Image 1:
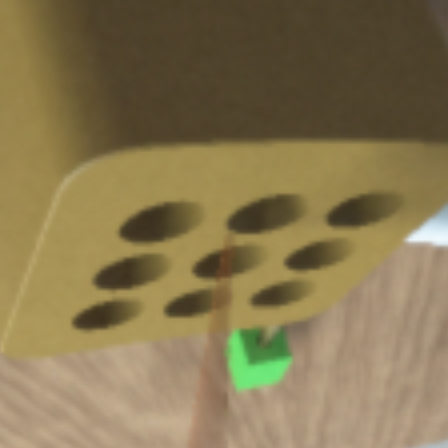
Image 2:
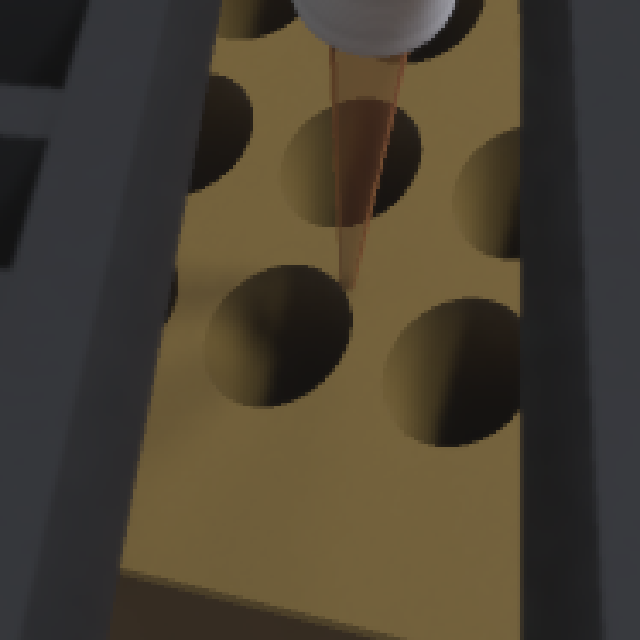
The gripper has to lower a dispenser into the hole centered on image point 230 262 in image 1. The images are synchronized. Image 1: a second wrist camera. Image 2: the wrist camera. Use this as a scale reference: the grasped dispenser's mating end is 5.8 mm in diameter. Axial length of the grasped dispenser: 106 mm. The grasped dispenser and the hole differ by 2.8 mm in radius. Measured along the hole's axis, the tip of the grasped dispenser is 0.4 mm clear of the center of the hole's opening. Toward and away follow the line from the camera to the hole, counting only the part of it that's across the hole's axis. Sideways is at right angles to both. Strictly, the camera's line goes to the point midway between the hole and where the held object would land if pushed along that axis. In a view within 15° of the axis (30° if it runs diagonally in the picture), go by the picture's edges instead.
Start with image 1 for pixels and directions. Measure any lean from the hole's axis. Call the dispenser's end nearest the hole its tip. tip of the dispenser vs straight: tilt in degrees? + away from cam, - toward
+8°

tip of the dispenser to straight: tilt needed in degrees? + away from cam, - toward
-8°

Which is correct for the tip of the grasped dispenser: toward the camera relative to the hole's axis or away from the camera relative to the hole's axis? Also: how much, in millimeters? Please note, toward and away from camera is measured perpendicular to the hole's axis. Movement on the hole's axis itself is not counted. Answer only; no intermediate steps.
11 mm toward

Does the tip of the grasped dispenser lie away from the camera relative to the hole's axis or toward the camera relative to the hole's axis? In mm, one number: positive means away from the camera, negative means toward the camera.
-11

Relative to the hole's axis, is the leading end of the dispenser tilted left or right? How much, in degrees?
19° right

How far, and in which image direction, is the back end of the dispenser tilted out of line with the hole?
19° to the left
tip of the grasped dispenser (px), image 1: (229, 235)
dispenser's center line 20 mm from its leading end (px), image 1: (215, 366)
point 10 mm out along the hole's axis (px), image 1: (248, 322)
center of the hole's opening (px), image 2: (350, 161)
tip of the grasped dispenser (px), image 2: (347, 283)
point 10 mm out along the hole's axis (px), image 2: (309, 89)
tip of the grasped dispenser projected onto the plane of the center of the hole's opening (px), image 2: (349, 285)
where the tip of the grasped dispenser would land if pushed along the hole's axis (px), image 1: (228, 232)

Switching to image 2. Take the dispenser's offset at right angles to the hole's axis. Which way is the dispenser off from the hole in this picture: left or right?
left

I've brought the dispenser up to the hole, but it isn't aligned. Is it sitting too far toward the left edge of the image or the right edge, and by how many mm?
The left edge, 5 mm
